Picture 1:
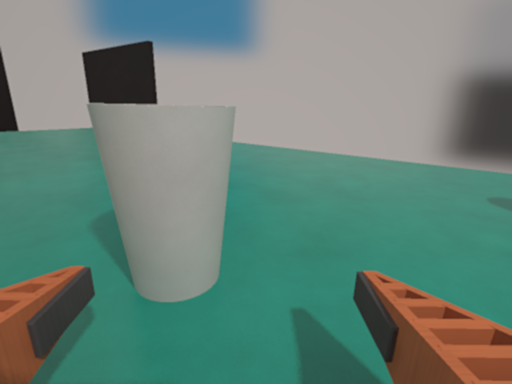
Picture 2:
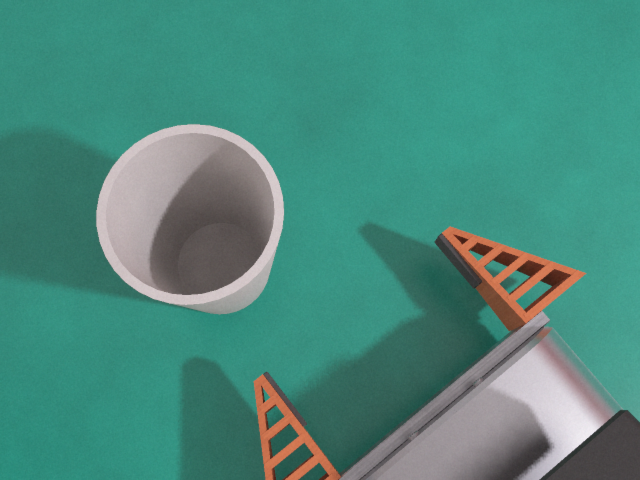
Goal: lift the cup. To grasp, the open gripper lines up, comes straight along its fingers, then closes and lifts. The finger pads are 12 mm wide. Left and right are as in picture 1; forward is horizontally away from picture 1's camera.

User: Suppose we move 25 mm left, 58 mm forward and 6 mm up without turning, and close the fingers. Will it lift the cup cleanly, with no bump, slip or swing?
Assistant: Yes.

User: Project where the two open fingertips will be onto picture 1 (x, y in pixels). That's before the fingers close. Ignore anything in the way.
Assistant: (104, 207) and (276, 211)

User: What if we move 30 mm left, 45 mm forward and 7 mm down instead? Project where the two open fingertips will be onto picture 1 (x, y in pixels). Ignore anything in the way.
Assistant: (84, 239) and (266, 242)

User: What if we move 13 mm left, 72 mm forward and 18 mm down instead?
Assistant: (140, 237) and (291, 239)

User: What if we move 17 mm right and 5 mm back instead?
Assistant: (134, 290) and (408, 295)

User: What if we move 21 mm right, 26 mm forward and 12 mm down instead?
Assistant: (174, 271) and (378, 275)

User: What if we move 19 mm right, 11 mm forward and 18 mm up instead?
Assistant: (152, 222) and (399, 226)

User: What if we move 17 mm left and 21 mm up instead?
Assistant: (34, 226) and (312, 231)

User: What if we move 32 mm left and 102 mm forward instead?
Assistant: (127, 194) and (261, 196)

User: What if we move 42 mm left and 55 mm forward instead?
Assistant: (71, 220) and (244, 223)
